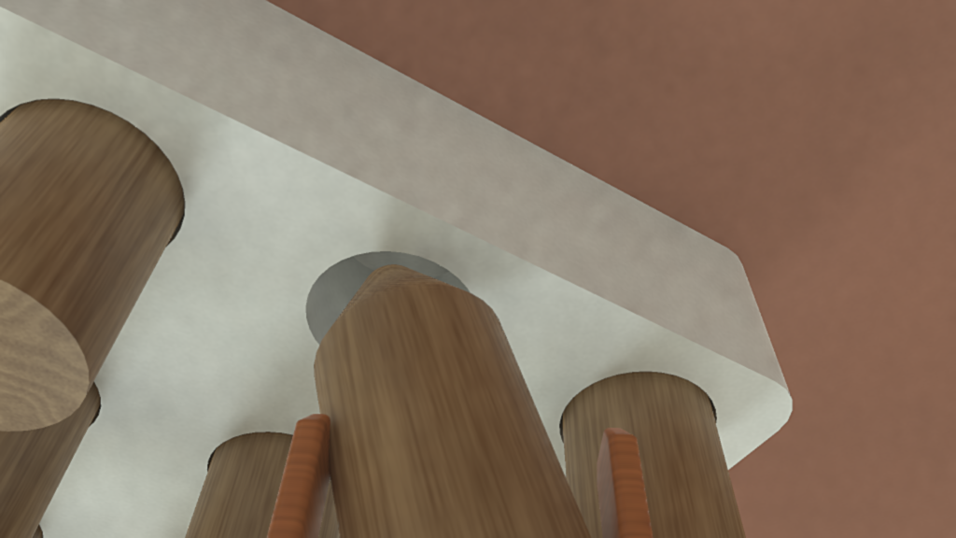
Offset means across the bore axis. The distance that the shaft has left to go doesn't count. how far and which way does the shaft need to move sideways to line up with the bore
1 mm right

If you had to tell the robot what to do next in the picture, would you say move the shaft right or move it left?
I'd say move it right.

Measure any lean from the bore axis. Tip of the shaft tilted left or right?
Left

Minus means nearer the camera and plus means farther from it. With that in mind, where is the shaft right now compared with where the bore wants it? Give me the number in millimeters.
-7 mm

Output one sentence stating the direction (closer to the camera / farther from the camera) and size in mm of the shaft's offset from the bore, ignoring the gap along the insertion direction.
The shaft is 7 mm closer to the camera.
